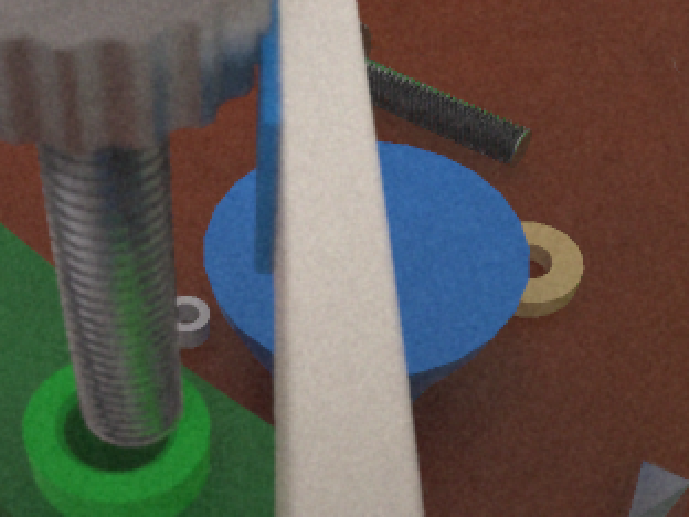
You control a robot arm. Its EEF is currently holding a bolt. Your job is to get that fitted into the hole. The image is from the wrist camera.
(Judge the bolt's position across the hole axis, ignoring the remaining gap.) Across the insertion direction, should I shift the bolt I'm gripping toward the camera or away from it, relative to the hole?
I should shift it toward the camera.
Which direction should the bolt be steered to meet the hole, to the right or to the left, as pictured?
It should be steered to the left.
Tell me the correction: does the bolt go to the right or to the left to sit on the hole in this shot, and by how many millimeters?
To the left, 3 millimeters
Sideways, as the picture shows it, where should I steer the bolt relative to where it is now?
Further left
